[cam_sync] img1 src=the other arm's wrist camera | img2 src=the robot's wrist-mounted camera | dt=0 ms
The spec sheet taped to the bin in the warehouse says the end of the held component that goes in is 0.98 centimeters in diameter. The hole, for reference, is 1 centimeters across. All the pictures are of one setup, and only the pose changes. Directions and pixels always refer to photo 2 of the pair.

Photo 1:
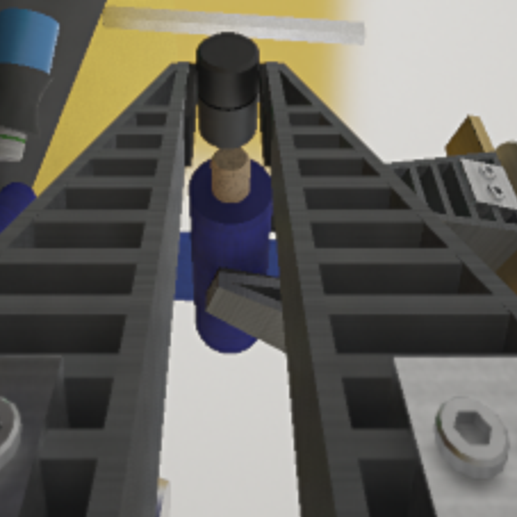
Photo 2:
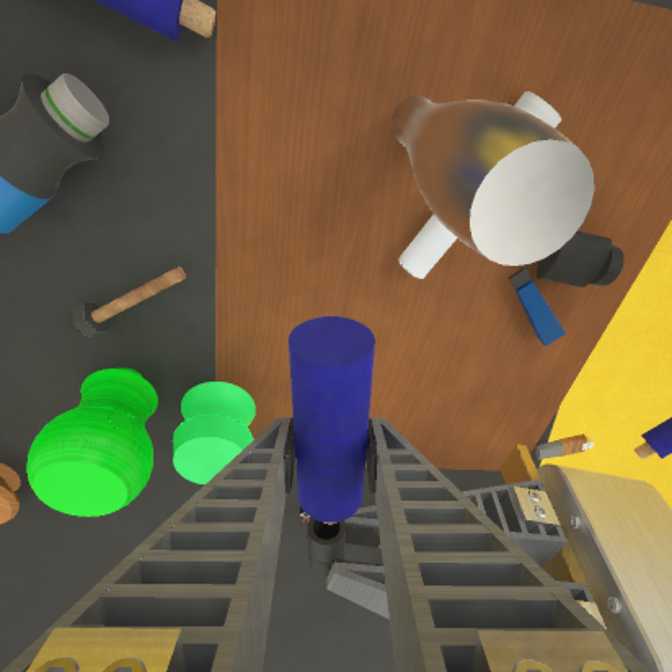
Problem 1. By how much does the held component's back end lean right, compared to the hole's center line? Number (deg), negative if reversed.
0
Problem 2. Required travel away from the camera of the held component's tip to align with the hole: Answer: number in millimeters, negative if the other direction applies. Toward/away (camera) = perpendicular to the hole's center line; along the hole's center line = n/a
1
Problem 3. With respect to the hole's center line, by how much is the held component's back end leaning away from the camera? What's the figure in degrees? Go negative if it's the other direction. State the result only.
0
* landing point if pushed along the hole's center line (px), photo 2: (330, 529)

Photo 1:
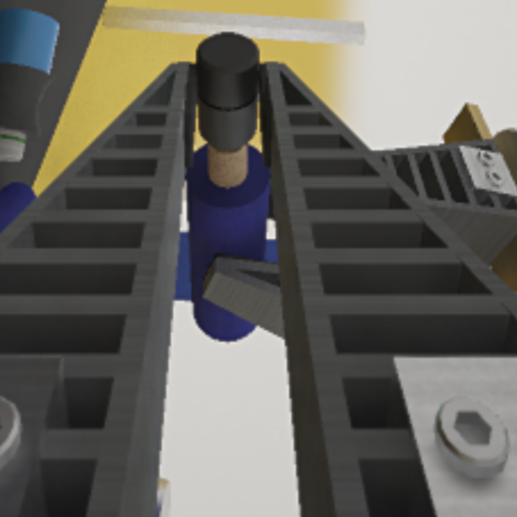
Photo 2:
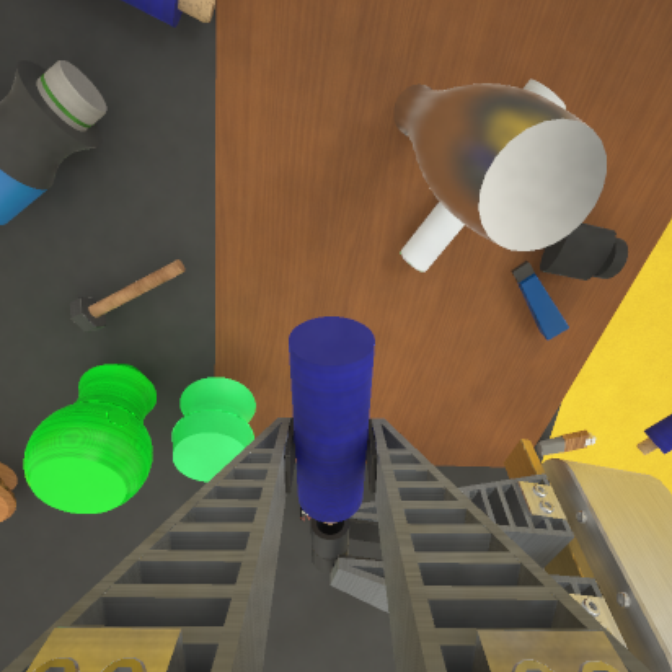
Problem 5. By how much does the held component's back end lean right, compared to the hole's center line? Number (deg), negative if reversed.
0
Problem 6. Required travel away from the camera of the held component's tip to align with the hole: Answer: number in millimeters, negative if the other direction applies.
0
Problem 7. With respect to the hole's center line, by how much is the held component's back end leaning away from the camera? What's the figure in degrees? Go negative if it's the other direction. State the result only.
0
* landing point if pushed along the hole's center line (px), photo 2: (330, 522)

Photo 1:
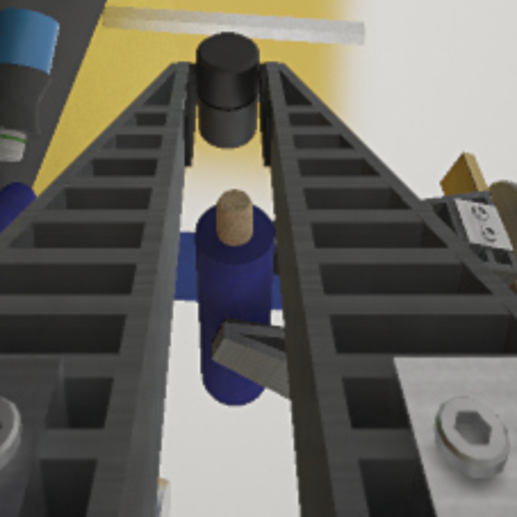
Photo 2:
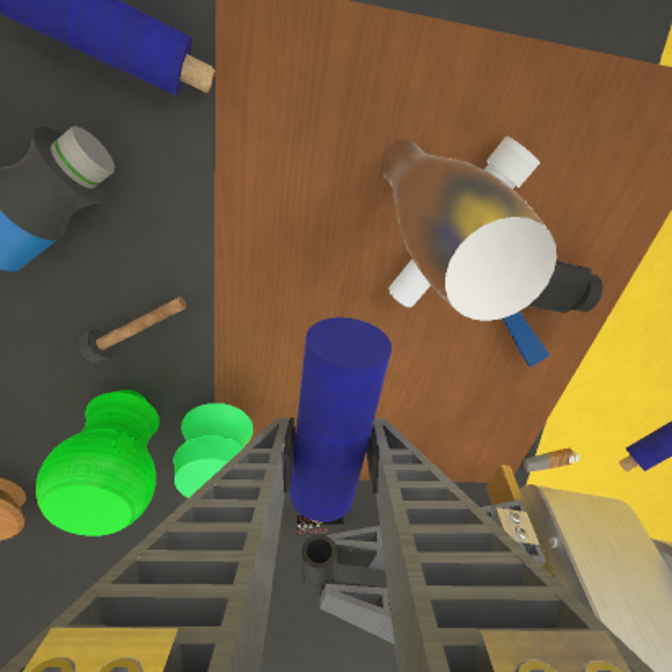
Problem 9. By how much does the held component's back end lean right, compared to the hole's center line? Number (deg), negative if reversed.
7
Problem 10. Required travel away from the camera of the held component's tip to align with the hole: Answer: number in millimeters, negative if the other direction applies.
2
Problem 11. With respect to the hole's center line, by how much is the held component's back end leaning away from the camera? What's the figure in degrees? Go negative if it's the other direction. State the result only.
-1
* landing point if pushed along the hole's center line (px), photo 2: (319, 555)

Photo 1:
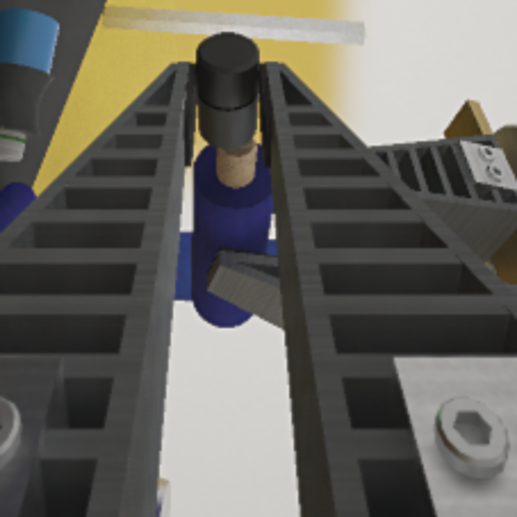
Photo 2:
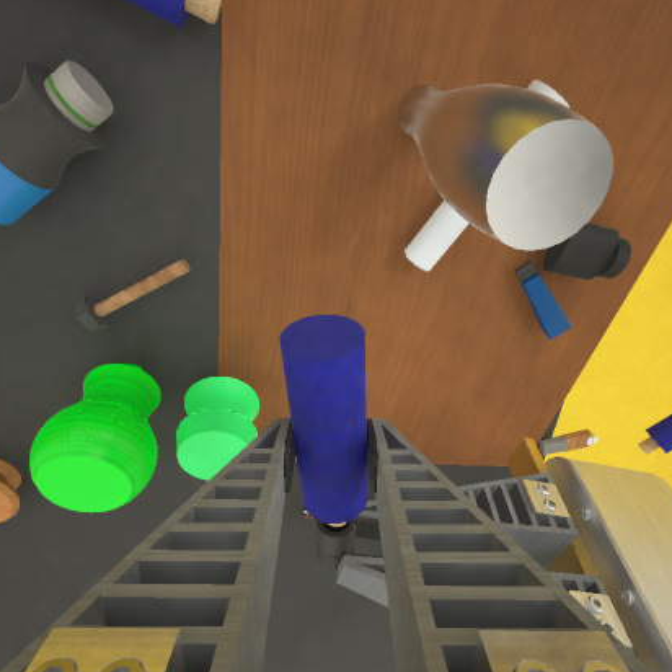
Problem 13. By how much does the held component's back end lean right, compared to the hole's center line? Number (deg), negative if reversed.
-4
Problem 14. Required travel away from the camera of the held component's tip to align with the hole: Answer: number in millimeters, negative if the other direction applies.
2
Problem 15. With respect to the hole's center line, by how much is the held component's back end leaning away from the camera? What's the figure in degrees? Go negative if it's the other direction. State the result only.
2
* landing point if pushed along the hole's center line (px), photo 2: (336, 525)
